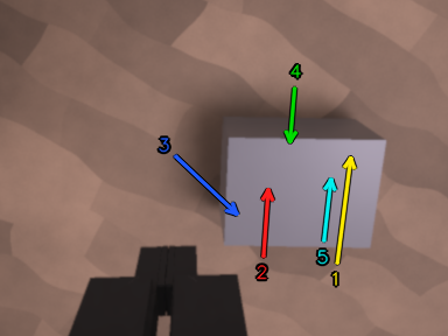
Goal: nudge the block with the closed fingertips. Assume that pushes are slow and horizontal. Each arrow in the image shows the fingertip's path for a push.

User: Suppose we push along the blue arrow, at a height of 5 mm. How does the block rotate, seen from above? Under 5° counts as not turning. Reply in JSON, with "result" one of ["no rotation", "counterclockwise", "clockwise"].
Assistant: {"result": "counterclockwise"}
